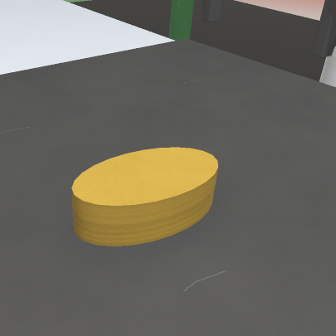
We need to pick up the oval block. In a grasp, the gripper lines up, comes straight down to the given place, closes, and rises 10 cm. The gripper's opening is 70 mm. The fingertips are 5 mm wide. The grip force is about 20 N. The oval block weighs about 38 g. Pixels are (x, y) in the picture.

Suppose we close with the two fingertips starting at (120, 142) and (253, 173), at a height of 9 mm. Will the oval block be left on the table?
Yes.
